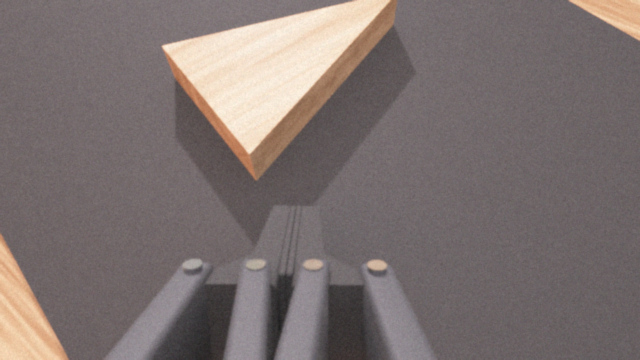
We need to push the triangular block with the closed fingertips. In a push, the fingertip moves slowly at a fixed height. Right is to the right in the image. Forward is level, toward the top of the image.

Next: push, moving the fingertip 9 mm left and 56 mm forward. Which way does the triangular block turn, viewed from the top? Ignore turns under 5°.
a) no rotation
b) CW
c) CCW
b

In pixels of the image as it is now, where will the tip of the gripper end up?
[278, 106]
